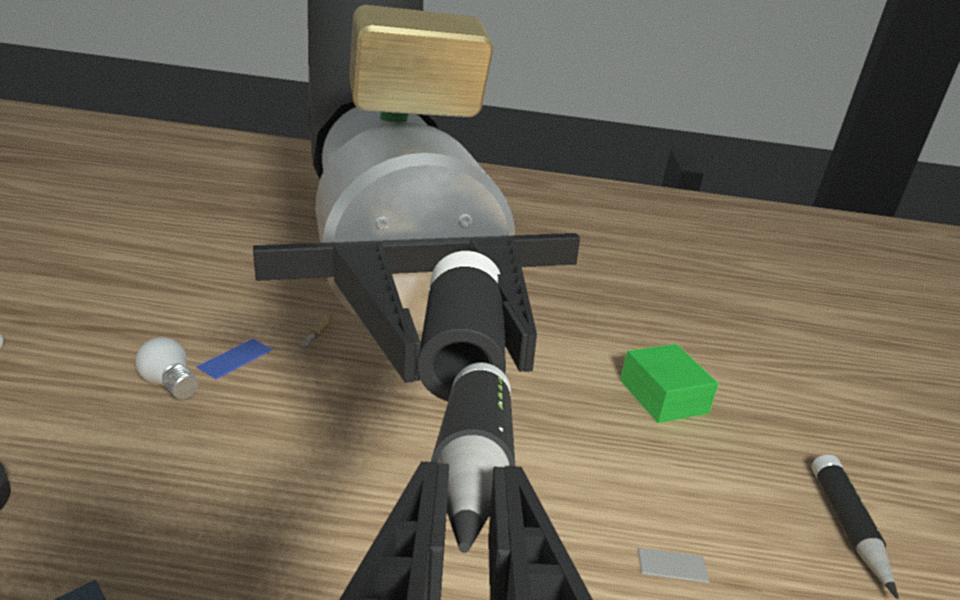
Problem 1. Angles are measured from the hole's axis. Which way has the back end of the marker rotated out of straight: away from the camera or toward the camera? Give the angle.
Toward the camera, 21°
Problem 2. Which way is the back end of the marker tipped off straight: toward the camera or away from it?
The back end is tipped toward the camera.
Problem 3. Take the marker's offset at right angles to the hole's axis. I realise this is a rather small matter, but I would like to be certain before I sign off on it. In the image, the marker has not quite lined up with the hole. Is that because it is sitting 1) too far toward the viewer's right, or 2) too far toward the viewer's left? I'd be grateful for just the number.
1
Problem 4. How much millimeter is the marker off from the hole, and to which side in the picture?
6.1 mm to the right
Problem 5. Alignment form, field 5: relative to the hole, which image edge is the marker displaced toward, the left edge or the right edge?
Right edge
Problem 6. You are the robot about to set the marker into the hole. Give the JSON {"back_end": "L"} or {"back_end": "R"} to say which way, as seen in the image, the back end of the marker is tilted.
{"back_end": "L"}
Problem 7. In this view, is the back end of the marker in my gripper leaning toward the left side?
Yes
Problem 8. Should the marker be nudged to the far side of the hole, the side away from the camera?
Yes
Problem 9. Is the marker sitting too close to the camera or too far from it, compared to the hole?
Too close
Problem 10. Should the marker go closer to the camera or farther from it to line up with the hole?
Farther
